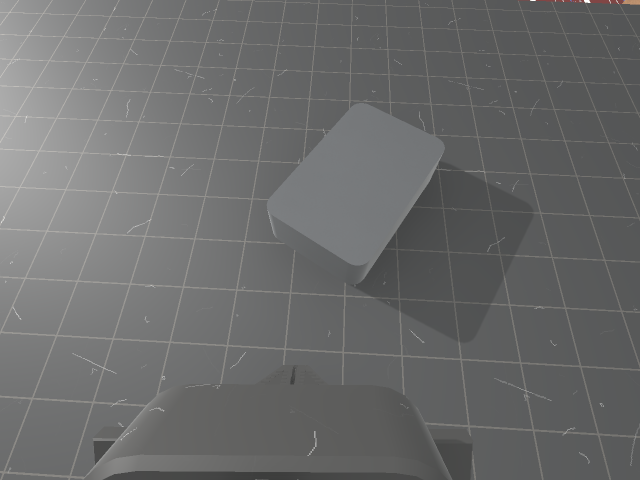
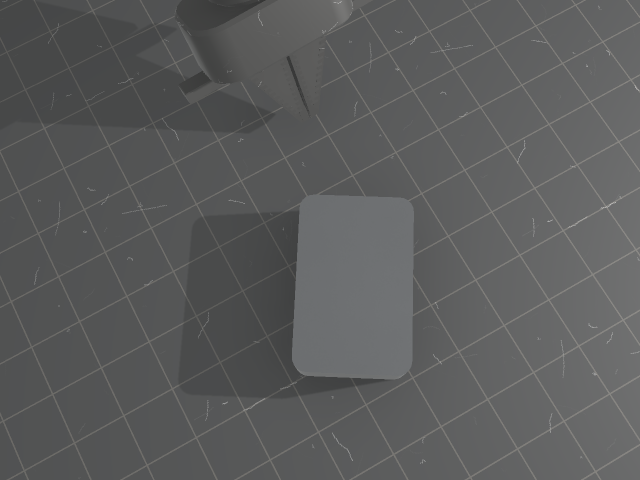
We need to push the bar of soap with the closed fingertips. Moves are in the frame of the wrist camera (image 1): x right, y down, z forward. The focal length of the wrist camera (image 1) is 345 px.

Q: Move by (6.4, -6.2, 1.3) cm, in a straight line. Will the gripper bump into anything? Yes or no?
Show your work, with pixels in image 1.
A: Path of the gripper's tip: (295, 373) to (437, 229)
Height above the table: 1.2 cm to 2.7 cm
Nothing is in the way.
Answer: No

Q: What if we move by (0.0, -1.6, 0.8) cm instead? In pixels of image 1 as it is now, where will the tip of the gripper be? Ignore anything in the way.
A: (296, 330)

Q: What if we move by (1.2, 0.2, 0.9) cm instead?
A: (323, 369)
